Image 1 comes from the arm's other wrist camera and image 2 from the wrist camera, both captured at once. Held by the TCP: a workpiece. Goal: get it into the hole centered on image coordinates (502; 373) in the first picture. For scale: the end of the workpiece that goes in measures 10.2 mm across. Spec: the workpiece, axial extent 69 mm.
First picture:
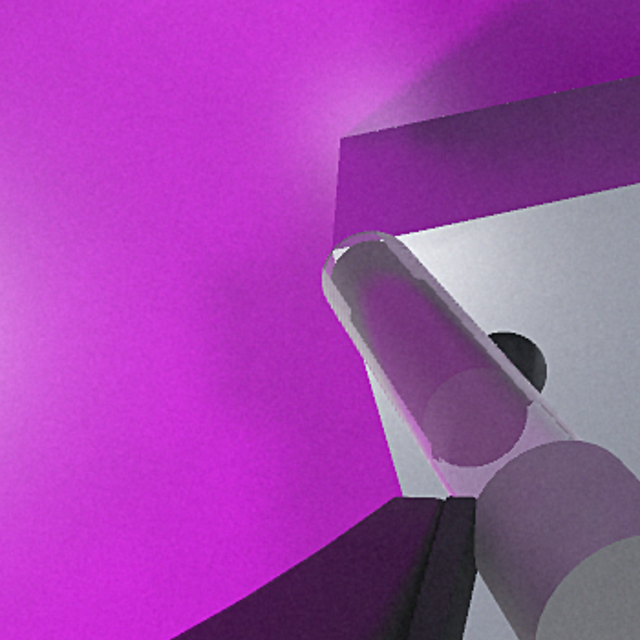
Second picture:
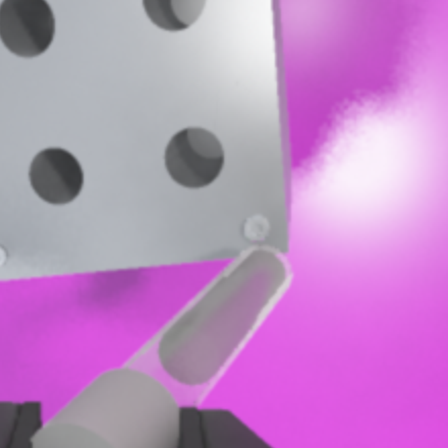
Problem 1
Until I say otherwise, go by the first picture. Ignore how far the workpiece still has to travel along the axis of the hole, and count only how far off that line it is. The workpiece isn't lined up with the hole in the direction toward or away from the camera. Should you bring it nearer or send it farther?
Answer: Farther
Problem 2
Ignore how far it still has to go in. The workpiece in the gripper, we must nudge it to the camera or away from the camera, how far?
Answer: Away from the camera, 18.1 mm.
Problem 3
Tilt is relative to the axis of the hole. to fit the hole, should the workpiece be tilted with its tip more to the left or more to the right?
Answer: right
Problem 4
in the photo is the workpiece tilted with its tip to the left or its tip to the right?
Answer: left
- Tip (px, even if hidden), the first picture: (368, 275)
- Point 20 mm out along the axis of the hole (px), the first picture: (521, 446)
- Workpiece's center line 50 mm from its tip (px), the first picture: (525, 482)
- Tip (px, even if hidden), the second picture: (264, 271)
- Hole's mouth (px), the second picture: (194, 158)
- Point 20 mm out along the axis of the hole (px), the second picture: (177, 181)
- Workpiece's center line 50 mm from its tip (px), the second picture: (153, 394)
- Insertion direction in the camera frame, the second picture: [0.22, -0.44, 0.87]
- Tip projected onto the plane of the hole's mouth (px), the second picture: (266, 253)
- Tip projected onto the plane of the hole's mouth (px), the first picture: (368, 246)
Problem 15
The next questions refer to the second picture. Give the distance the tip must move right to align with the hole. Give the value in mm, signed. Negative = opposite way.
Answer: -14.6
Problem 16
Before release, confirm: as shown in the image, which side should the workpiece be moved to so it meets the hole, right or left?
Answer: Left
